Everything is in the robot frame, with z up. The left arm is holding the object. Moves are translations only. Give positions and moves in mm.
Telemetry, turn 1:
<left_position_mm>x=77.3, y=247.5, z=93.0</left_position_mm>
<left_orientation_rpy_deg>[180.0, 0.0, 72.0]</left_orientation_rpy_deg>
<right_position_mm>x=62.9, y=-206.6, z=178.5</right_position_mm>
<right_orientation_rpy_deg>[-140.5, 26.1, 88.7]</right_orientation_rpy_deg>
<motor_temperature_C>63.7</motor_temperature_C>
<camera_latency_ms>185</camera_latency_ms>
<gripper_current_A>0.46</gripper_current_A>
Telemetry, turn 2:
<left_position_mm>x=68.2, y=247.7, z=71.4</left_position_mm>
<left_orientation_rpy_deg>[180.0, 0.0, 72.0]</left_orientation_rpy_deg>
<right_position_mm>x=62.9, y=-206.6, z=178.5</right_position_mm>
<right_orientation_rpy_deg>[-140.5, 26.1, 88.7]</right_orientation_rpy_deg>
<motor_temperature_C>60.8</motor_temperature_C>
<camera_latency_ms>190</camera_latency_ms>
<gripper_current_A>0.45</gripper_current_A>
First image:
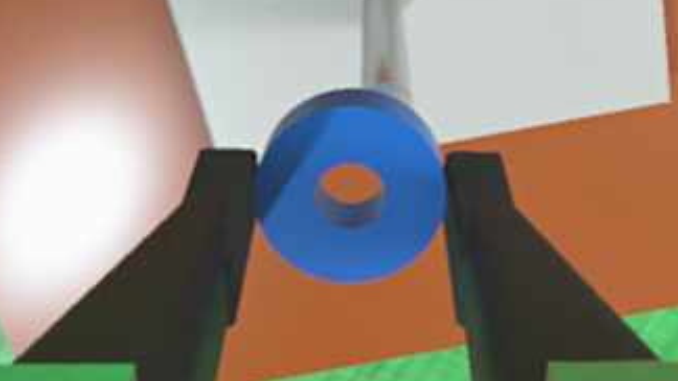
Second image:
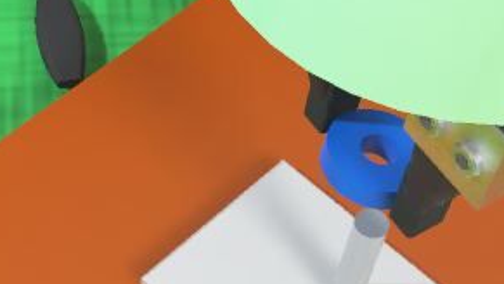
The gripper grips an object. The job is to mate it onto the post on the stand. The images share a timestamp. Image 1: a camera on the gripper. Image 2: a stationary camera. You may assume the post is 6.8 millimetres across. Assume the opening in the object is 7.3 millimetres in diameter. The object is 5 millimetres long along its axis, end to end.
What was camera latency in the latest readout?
190 ms
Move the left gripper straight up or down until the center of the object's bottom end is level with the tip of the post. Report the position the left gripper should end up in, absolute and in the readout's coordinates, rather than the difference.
x=68.2, y=247.7, z=57.7
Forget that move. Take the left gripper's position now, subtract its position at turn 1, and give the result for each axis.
x=-9.1, y=0.2, z=-21.6
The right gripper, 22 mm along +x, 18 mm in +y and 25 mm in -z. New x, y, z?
x=84.9, y=-188.6, z=153.5
